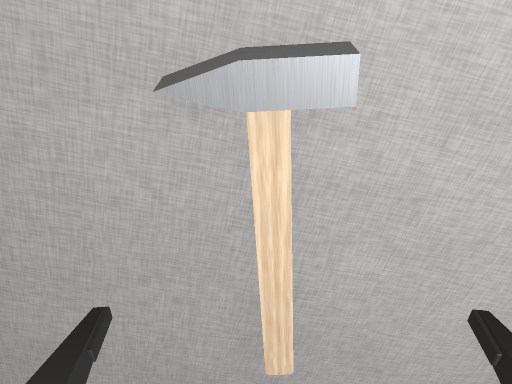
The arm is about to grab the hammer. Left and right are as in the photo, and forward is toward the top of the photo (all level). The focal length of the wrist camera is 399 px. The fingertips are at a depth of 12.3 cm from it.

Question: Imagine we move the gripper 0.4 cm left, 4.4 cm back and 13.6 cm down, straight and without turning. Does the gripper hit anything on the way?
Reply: No

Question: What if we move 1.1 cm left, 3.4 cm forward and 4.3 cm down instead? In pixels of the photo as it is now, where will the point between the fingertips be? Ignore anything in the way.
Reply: [254, 151]

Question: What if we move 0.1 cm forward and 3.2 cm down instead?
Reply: [283, 241]
